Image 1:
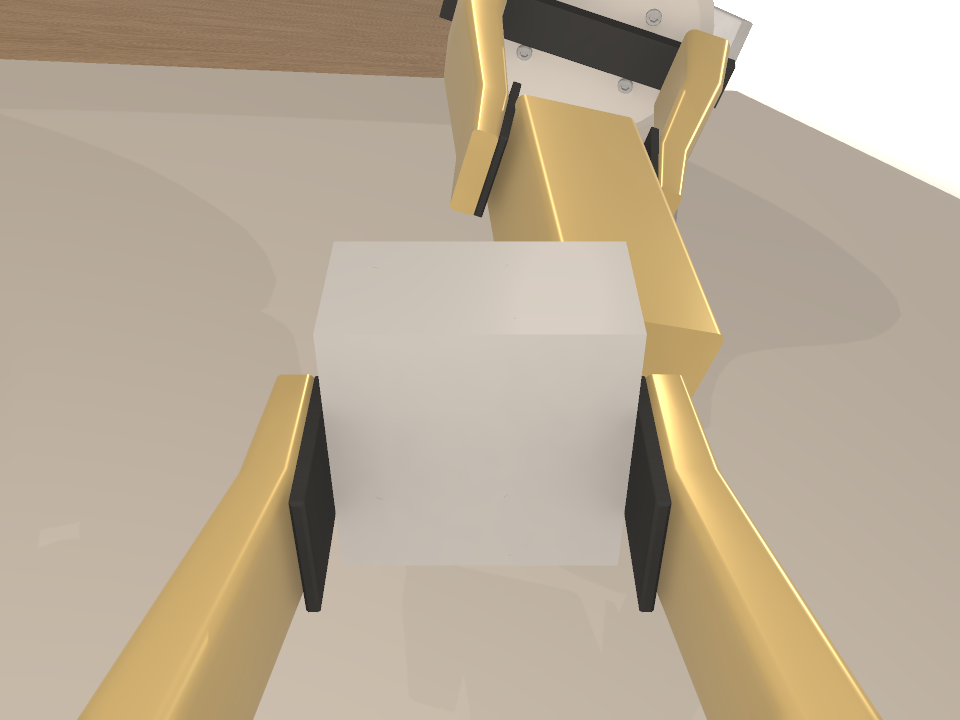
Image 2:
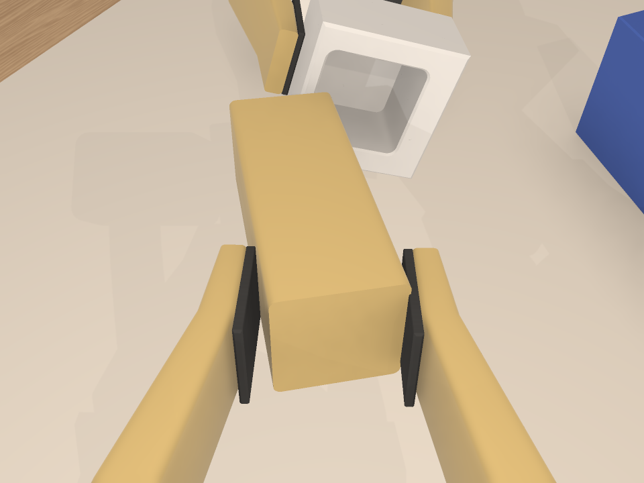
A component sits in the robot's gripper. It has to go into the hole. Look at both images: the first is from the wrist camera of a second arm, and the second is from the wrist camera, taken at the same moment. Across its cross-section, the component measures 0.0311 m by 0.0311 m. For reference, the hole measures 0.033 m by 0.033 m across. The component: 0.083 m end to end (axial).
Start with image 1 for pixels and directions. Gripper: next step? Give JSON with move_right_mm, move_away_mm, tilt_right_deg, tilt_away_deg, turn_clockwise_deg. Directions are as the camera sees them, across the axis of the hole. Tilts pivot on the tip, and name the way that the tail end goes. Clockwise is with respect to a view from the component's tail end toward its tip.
{"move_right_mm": -22.5, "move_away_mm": -15.9, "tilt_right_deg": 4, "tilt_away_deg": 5, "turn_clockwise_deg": 15}
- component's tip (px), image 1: (621, 383)
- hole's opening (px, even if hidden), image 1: (496, 355)
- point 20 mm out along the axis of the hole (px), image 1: (495, 293)
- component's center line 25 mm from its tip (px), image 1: (598, 302)
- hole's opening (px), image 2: (364, 106)
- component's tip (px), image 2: (281, 139)
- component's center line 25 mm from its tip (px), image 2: (295, 187)
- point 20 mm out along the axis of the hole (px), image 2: (373, 143)
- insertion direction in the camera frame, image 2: [-0.10, -0.70, 0.71]
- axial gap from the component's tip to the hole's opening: 7.9 mm
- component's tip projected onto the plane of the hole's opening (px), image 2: (280, 125)
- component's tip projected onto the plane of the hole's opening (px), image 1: (626, 409)
